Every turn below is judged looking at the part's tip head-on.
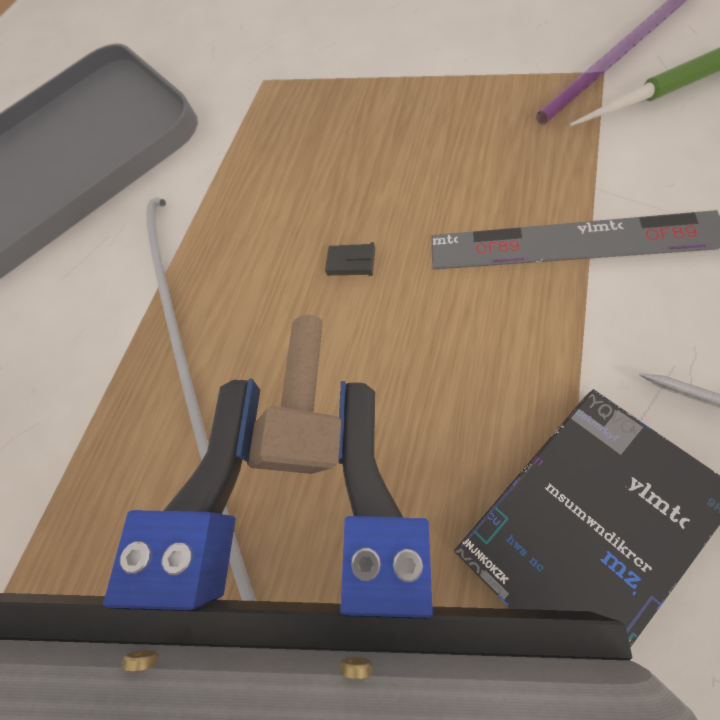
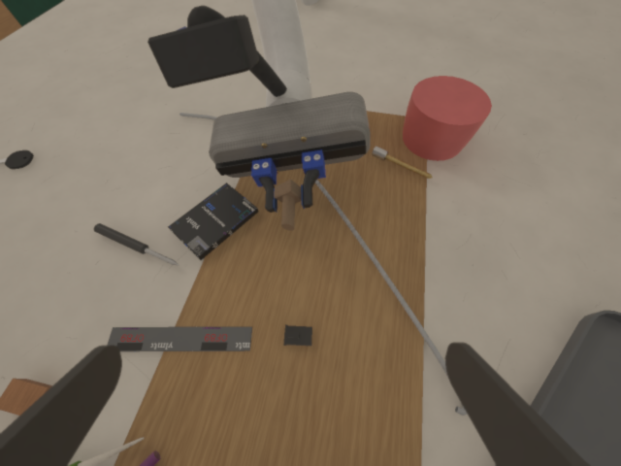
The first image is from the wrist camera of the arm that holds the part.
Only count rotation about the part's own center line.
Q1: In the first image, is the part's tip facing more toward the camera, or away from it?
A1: away
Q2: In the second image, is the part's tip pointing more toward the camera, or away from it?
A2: toward
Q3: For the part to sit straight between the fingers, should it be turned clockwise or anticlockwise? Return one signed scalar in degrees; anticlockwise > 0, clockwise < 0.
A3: -25
